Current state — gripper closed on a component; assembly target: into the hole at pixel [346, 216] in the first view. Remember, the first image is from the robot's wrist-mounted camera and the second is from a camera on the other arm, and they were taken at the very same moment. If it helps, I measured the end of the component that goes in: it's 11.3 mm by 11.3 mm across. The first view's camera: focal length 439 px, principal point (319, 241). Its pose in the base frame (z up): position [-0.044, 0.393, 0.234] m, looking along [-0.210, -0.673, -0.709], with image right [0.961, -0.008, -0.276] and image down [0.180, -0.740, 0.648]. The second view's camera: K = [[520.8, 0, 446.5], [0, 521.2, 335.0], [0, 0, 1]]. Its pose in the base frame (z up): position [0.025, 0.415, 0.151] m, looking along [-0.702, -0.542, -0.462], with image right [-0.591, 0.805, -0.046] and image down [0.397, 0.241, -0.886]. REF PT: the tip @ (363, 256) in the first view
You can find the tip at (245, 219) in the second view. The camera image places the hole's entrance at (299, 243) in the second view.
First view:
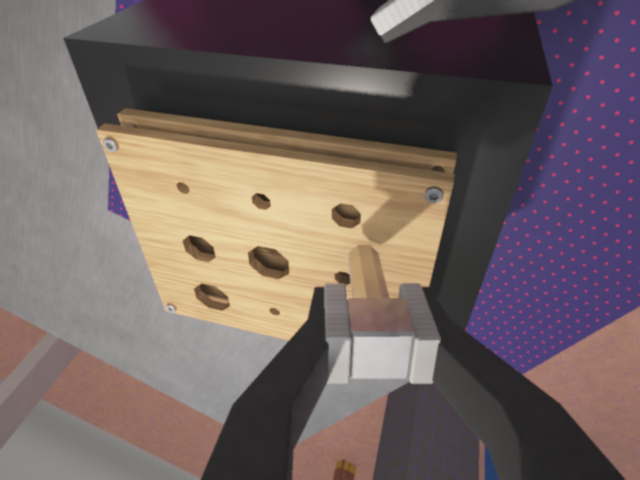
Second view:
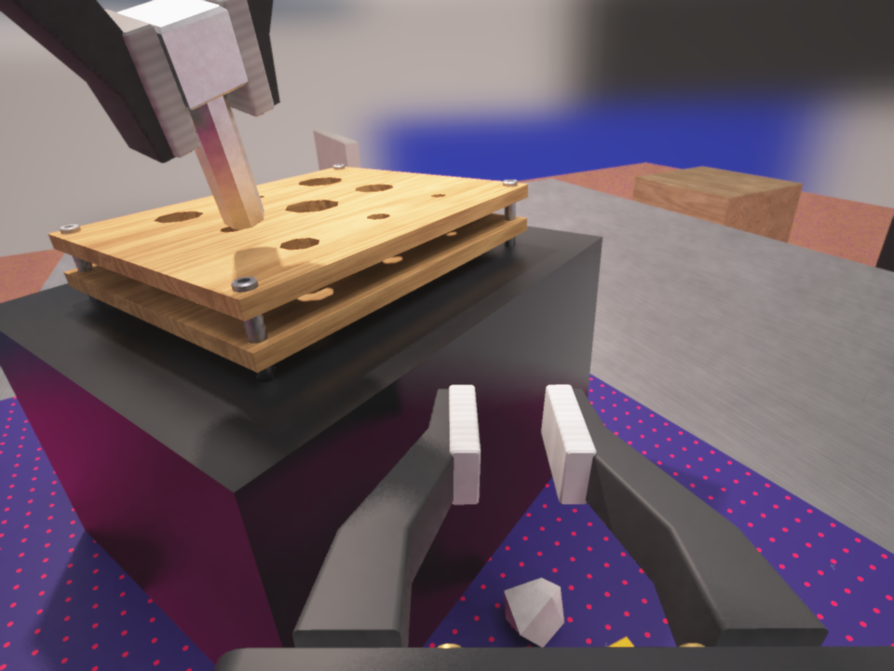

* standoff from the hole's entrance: 8 mm
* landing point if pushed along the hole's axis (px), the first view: (367, 242)
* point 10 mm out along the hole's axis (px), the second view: (293, 211)
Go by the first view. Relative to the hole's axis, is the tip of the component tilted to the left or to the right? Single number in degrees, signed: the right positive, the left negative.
-12.7
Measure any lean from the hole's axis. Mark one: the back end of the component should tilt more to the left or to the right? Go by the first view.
left
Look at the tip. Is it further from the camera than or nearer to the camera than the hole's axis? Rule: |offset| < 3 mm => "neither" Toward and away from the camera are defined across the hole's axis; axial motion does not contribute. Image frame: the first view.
further
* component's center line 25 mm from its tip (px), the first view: (369, 294)
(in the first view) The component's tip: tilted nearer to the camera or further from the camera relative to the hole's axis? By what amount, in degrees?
17.5° further
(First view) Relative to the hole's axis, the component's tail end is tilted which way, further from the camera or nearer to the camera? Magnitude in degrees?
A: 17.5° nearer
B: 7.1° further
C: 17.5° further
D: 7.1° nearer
A
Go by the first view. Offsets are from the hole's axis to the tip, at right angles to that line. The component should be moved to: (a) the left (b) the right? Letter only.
a
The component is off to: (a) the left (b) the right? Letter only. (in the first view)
b
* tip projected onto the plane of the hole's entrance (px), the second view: (251, 246)
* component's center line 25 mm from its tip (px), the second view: (216, 140)
